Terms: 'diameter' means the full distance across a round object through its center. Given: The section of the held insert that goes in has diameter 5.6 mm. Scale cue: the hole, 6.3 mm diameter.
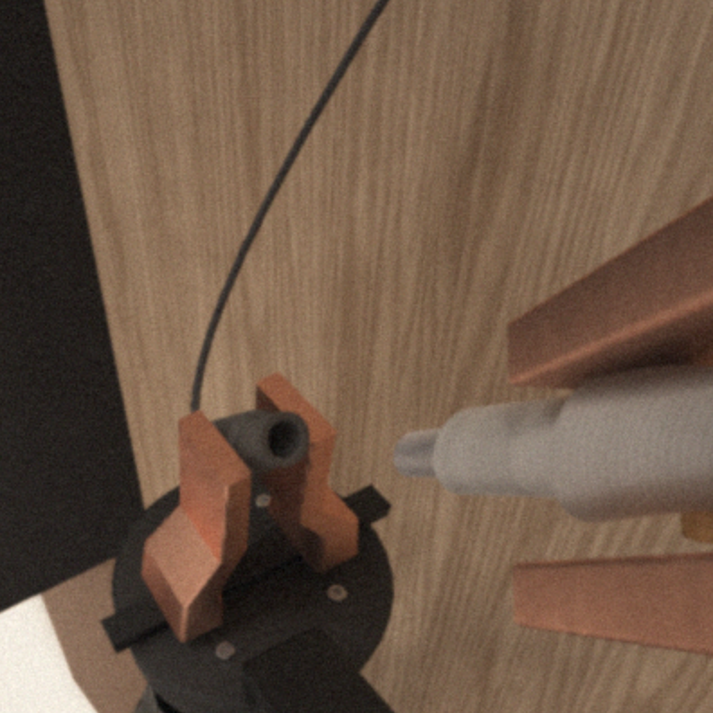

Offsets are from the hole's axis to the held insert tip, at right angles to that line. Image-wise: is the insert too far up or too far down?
Too far down
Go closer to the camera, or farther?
Closer.
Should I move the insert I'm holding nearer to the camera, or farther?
I should move it nearer.
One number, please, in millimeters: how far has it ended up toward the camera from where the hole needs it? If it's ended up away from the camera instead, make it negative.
-2.0 mm
